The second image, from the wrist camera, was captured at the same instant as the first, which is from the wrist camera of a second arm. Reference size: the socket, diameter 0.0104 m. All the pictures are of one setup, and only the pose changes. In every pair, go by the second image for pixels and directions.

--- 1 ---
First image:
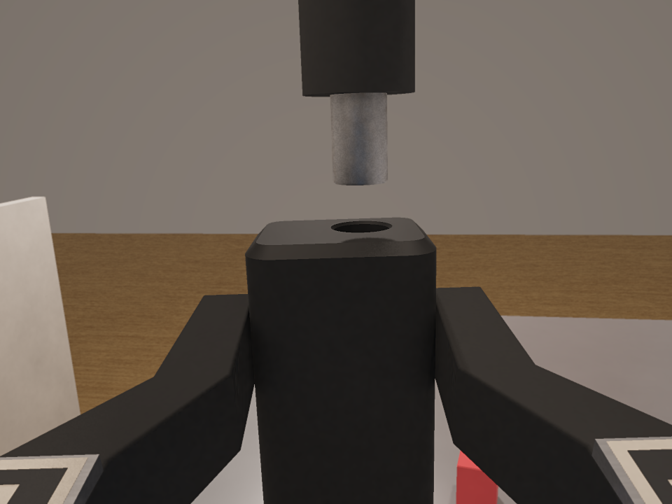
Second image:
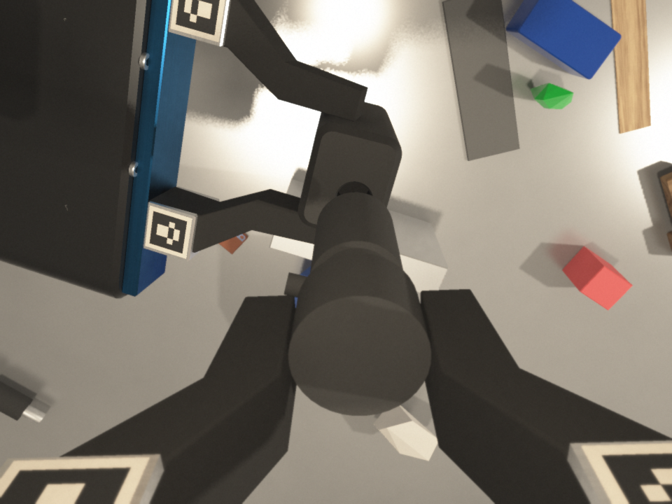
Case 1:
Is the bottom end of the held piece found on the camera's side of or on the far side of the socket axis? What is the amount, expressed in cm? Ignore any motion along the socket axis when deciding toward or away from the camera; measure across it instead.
0.0 cm

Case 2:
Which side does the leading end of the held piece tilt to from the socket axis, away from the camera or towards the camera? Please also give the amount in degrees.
0°

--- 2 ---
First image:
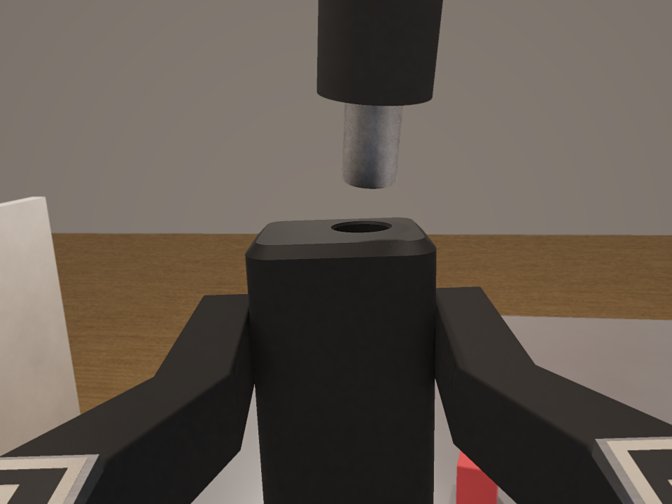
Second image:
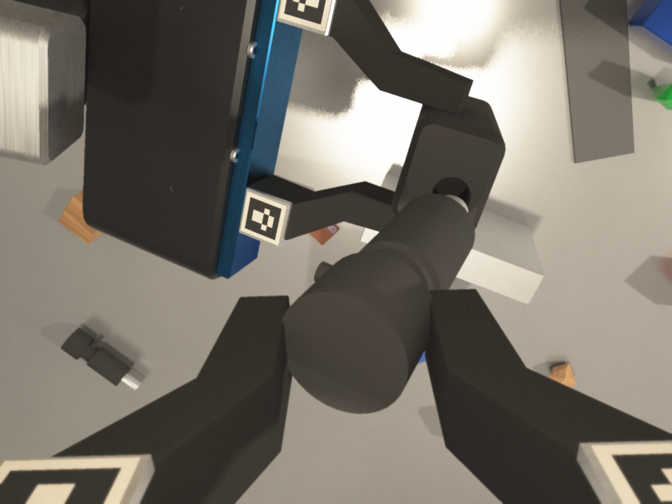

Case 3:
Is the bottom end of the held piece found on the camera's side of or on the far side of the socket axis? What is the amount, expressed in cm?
0.2 cm to the far side

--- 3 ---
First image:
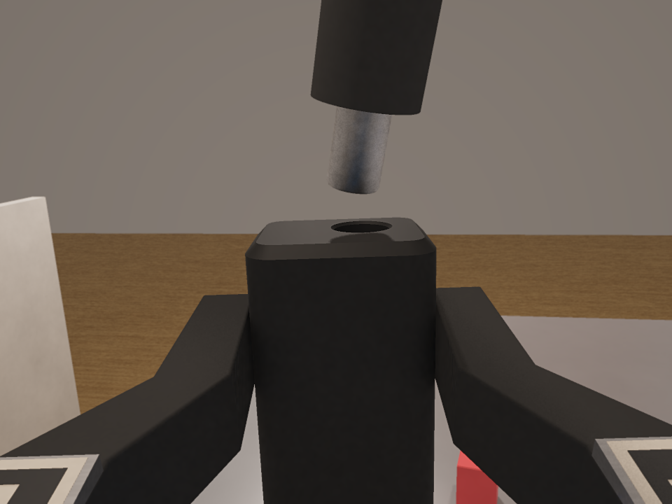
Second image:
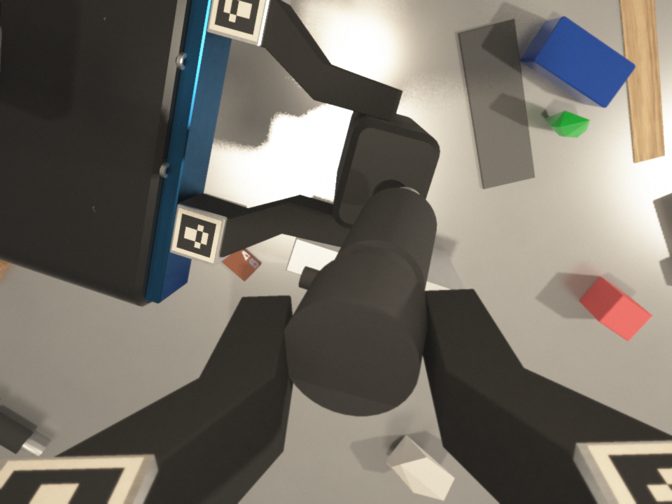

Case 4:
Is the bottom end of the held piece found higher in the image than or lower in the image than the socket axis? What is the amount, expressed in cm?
0.0 cm

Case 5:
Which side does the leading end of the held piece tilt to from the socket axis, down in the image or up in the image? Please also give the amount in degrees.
7° up
